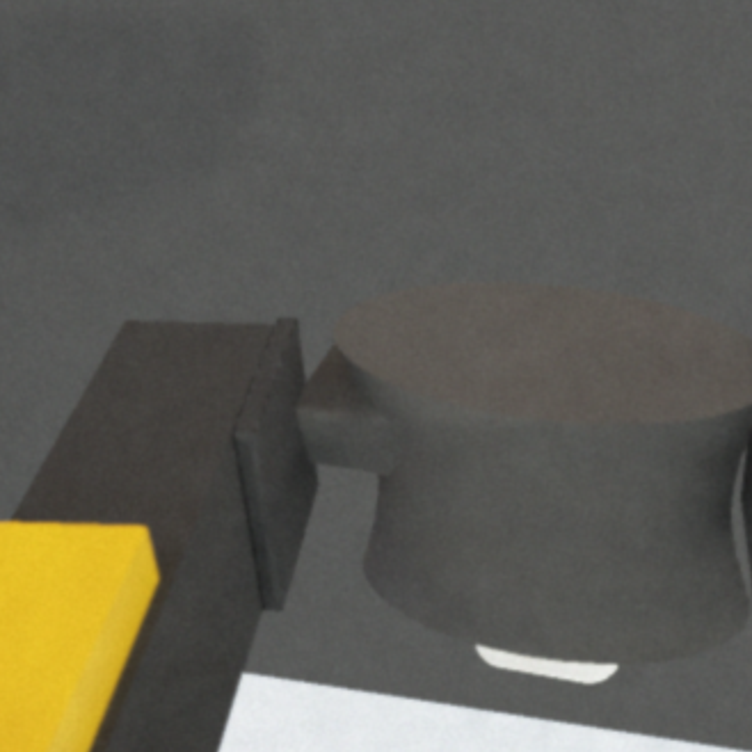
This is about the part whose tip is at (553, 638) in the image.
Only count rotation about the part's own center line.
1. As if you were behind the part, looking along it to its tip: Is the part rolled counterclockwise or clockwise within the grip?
clockwise

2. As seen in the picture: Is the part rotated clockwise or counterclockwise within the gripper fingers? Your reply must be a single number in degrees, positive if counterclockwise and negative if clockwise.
-11.9
